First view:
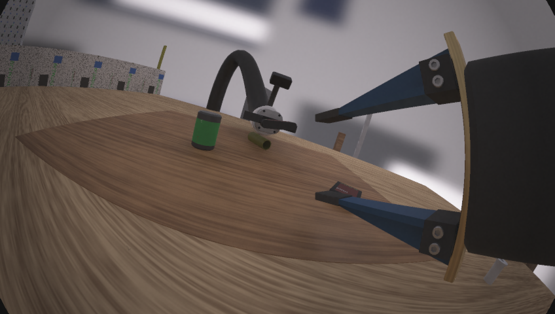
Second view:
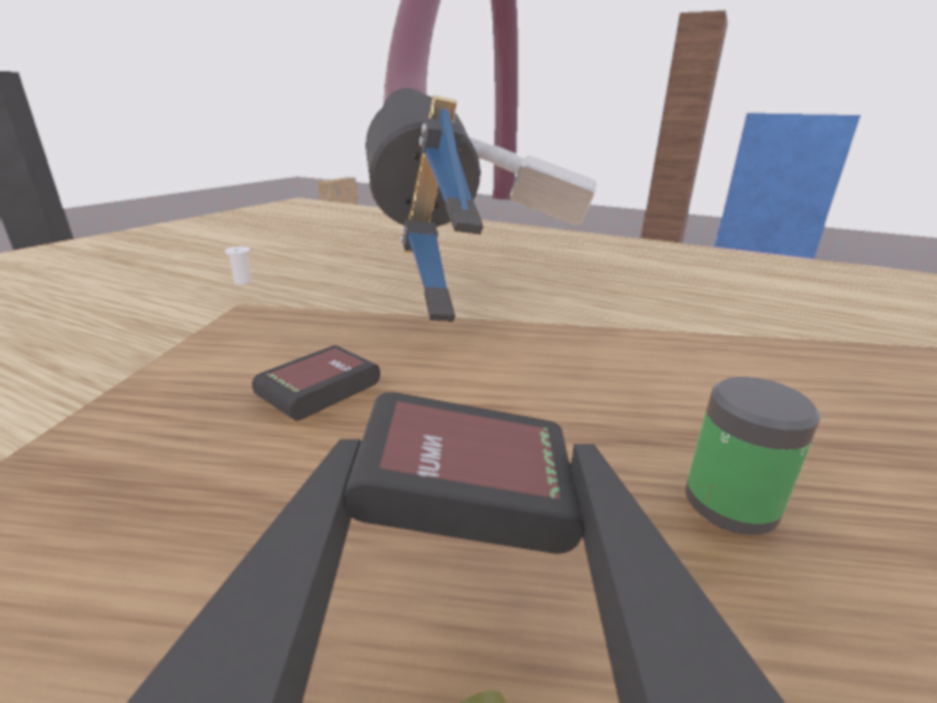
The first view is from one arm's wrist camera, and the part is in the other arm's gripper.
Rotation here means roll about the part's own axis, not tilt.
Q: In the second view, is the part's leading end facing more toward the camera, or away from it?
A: away
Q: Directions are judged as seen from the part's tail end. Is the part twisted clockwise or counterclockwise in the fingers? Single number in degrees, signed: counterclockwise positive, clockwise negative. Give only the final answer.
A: -11
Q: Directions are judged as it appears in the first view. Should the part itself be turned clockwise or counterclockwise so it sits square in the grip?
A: clockwise
